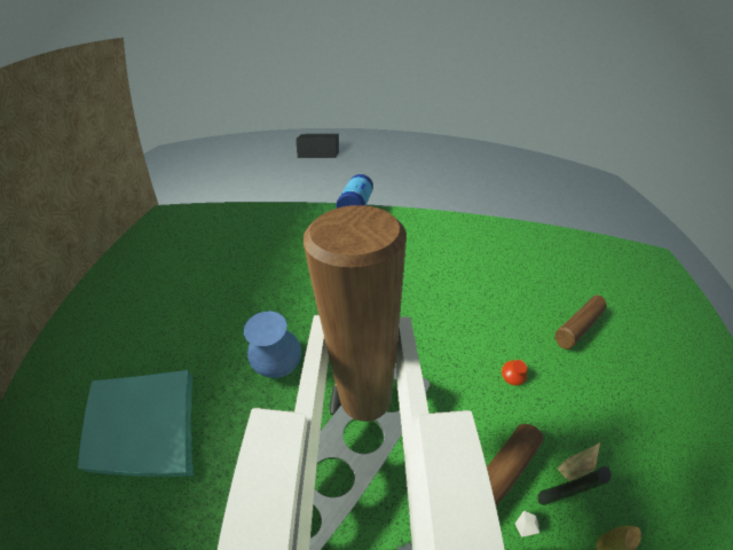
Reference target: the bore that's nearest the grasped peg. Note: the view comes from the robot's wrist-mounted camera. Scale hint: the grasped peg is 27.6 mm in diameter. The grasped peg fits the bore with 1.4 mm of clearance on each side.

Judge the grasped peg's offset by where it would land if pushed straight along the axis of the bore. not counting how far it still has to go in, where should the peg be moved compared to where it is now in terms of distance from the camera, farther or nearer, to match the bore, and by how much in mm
nearer, 1.7 mm

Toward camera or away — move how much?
1.7 mm toward the camera.

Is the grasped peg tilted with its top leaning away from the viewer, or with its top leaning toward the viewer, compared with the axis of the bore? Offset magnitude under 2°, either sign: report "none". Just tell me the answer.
none

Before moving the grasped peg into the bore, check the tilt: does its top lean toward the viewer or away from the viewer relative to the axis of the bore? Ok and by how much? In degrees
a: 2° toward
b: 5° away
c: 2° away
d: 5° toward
a

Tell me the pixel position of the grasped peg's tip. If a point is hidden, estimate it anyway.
(365, 399)

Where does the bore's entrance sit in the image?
(363, 434)

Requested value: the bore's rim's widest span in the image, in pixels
42

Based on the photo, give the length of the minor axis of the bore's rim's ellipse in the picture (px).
38

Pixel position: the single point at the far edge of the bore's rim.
(364, 416)

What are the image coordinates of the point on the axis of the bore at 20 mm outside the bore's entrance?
(364, 426)

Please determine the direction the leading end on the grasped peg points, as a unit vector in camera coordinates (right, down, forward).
[0.03, 0.74, 0.68]

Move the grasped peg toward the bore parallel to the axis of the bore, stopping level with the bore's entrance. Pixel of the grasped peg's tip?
(364, 432)

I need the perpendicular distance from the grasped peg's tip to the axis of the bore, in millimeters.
1.7
